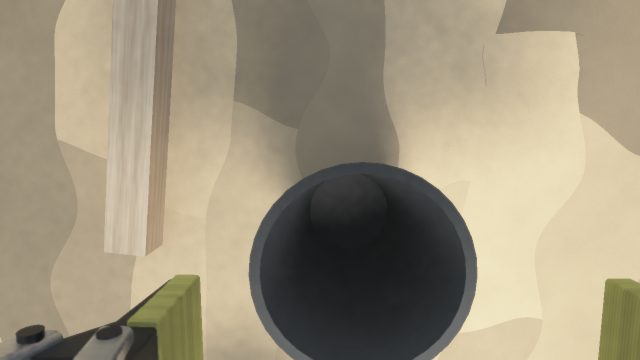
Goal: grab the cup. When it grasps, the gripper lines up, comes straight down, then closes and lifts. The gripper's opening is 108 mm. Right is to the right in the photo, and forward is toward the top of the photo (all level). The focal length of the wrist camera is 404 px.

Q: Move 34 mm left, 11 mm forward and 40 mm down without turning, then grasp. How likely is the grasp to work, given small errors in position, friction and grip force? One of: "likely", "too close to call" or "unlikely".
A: unlikely
